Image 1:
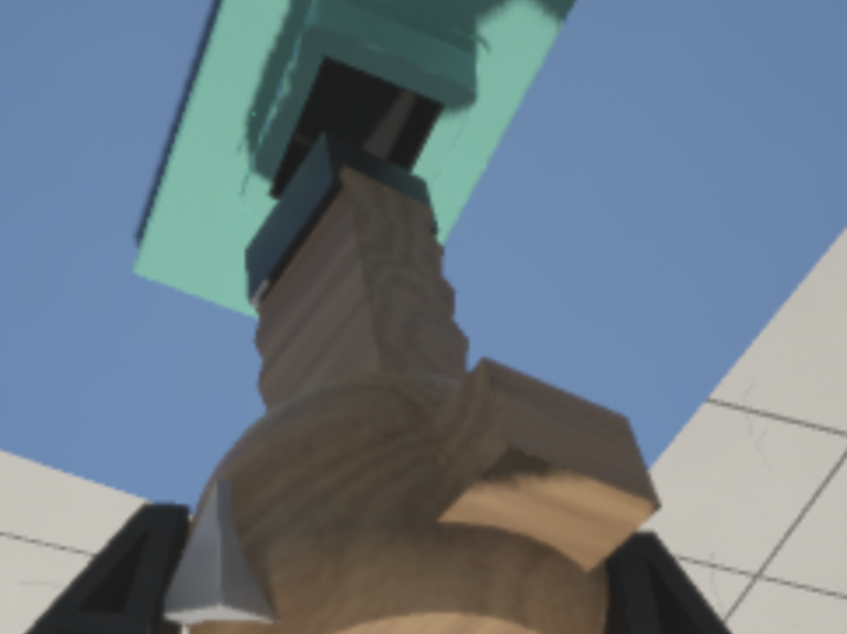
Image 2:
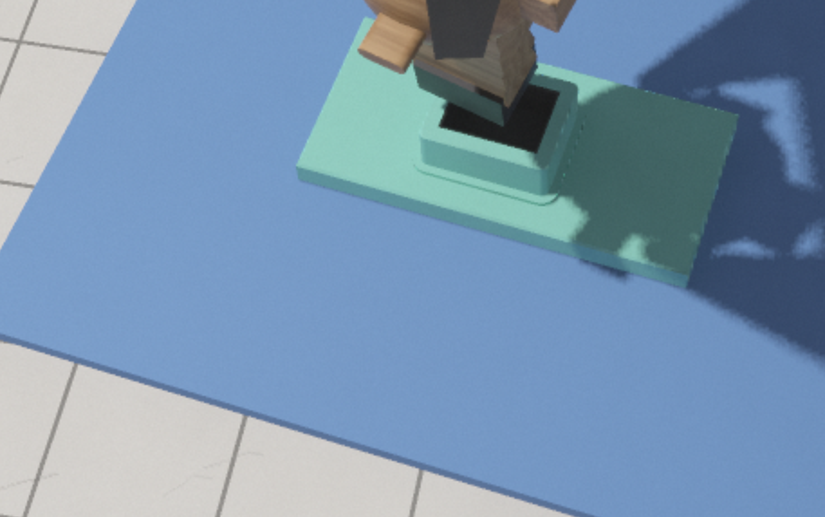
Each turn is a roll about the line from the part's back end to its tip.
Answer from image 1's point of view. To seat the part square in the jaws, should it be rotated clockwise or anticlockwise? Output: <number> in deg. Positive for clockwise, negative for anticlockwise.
-32
